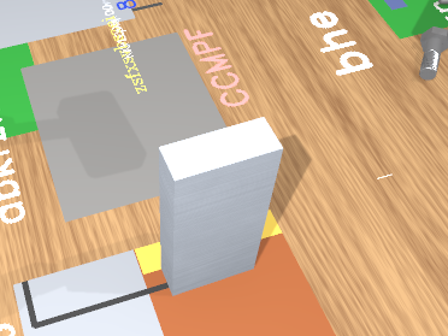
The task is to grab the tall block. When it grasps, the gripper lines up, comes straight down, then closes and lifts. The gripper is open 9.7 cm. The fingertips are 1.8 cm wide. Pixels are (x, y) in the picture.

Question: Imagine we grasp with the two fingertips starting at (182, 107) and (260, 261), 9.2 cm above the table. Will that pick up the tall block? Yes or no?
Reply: Yes
